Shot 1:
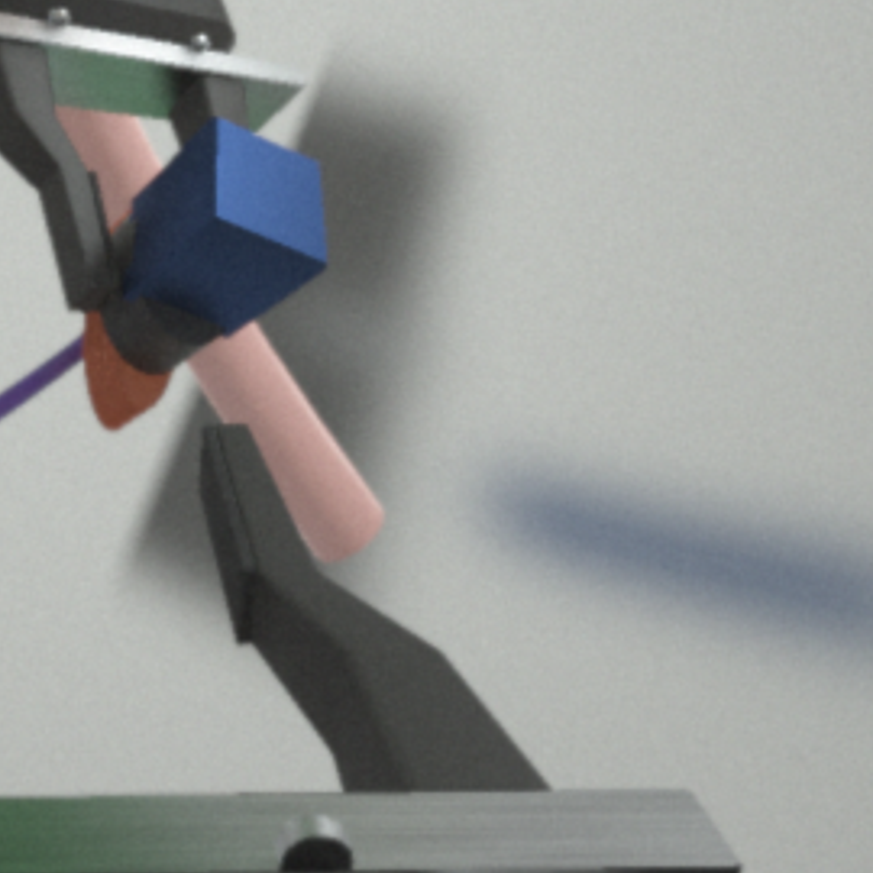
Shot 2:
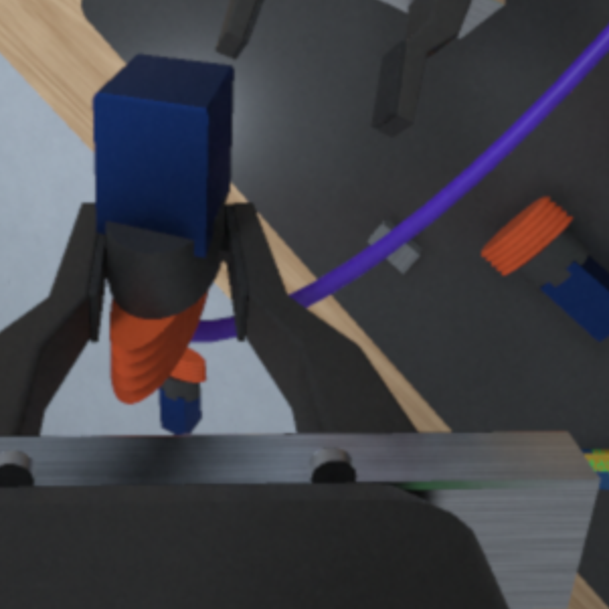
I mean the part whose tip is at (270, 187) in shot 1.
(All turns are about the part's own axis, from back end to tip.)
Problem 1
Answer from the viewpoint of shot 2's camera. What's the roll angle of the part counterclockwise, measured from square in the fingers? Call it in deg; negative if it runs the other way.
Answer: -19
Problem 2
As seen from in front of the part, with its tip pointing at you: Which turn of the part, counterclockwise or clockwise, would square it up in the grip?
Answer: counterclockwise
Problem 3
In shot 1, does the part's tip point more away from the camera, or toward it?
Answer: toward
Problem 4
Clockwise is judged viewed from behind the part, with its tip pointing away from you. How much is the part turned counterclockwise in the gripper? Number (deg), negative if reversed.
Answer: 19
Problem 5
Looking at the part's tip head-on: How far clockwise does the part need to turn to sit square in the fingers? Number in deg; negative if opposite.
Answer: -19
